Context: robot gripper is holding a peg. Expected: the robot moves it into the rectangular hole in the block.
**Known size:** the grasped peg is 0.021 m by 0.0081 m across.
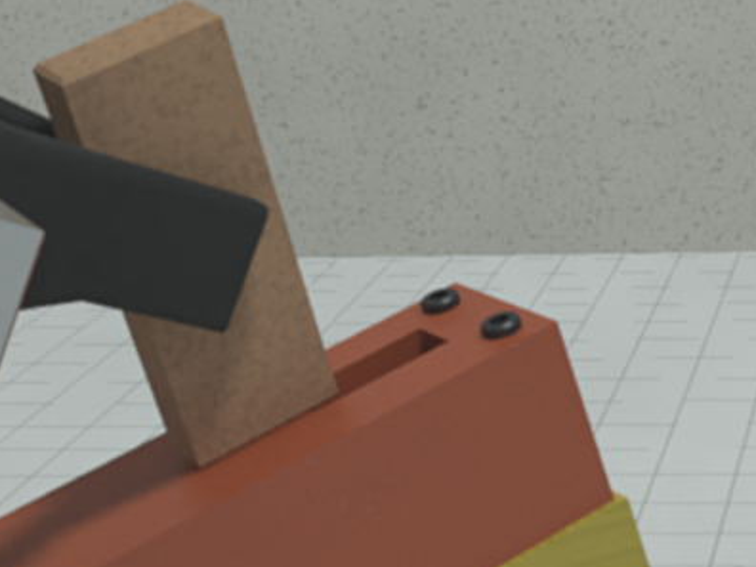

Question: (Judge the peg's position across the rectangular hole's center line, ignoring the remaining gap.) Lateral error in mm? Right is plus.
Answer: -16.0 mm
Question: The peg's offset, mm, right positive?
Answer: -16.0 mm
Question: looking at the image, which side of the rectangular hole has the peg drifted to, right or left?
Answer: left
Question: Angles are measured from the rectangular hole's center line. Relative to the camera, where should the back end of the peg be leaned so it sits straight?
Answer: Away from the camera
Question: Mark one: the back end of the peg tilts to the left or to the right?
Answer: right
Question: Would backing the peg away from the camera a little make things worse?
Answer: No
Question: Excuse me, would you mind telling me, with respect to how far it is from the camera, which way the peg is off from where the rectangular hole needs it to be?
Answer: Too near the camera
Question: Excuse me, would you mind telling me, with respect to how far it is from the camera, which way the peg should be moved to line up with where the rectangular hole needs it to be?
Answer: Farther from the camera
